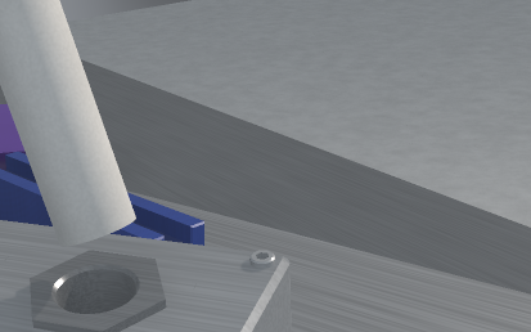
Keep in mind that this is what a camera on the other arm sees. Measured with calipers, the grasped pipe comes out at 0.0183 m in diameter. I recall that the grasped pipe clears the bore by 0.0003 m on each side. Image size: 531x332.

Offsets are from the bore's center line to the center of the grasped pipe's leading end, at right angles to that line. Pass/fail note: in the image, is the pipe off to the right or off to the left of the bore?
Off to the right
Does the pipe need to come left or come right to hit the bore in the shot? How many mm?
Left, 2.5 mm
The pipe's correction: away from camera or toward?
Toward the camera.
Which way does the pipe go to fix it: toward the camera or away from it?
Toward the camera, 4.2 mm.
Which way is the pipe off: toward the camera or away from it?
Away from the camera, 4.2 mm.
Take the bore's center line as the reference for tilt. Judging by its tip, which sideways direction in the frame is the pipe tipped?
Right
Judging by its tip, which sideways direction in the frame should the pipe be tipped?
Left
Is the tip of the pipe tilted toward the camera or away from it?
toward
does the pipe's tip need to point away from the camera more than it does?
yes
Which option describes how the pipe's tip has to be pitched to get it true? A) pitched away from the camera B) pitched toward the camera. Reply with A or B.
A
